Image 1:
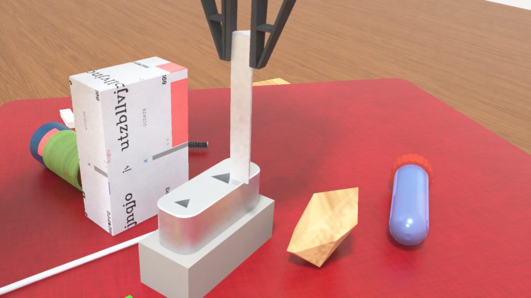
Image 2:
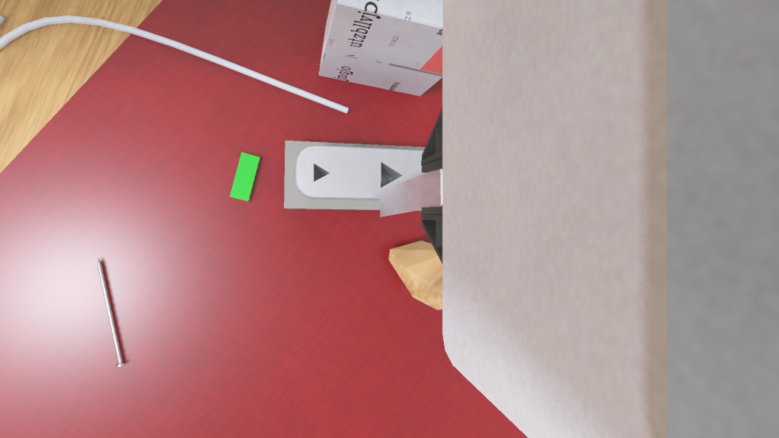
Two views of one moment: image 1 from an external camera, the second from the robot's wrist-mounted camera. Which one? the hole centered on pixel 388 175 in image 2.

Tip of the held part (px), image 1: (242, 179)
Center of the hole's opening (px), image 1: (223, 177)
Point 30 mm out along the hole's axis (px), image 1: (224, 129)
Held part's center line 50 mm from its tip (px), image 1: (244, 91)
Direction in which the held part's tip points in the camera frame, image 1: [-0.04, 0.92, 0.40]
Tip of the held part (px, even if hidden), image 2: (386, 204)
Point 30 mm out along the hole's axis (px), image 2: (403, 169)
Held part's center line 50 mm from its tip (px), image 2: (420, 195)
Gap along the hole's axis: 4.5 mm
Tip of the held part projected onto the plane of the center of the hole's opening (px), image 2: (384, 204)
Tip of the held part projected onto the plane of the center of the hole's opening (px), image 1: (242, 187)
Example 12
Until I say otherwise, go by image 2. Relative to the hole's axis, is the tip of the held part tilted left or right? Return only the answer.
Left
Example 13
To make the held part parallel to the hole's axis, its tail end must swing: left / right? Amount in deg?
Left, 2 degrees
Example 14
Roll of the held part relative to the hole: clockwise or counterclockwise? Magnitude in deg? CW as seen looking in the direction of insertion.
Counterclockwise, 1 degree
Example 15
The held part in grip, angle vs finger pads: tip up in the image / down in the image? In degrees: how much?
Down, 3 degrees
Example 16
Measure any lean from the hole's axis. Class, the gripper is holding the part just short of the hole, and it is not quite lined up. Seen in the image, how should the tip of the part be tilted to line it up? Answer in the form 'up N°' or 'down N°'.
up 3°
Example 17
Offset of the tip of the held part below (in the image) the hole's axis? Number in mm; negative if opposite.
14.2
